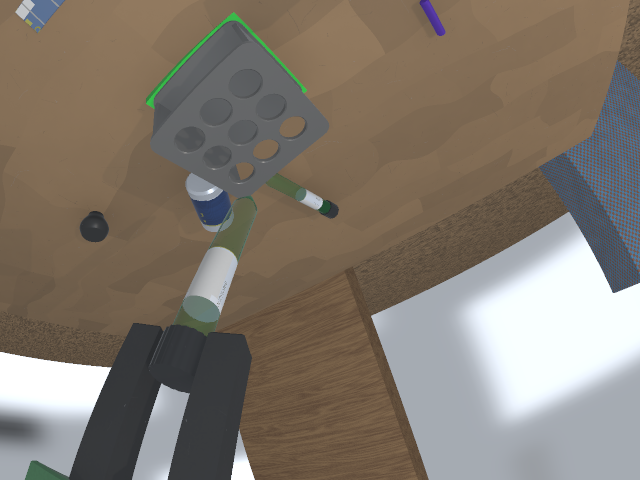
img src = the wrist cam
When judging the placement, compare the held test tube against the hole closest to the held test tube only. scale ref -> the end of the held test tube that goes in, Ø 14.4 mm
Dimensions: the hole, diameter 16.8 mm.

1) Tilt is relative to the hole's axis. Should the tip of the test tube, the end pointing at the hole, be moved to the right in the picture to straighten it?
No

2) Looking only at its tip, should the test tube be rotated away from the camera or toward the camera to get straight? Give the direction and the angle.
Toward the camera, 24°

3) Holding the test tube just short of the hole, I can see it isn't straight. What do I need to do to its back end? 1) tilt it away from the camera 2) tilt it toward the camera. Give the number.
1

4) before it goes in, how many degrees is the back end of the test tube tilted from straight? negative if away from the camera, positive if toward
+24°

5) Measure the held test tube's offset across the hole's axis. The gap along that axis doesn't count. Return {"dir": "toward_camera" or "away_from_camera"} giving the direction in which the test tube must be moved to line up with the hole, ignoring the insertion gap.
{"dir": "away_from_camera"}
